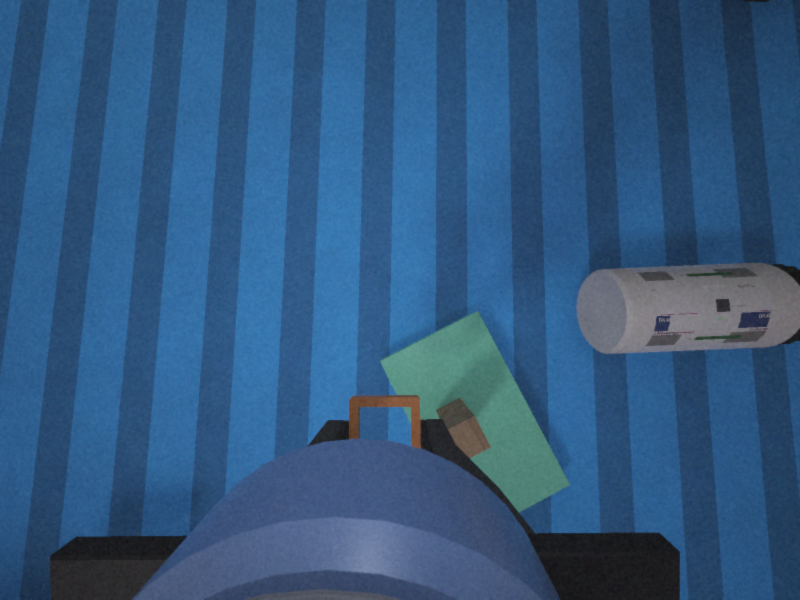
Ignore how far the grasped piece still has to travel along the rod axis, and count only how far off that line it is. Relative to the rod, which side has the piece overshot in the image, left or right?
Left
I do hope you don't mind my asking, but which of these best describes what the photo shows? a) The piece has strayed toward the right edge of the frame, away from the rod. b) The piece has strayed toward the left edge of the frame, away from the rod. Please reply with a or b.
b
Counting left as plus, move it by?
-38 mm
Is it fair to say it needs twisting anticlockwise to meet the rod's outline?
Yes
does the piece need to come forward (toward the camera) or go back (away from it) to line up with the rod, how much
back, 21 mm
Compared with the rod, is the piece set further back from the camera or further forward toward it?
Further forward
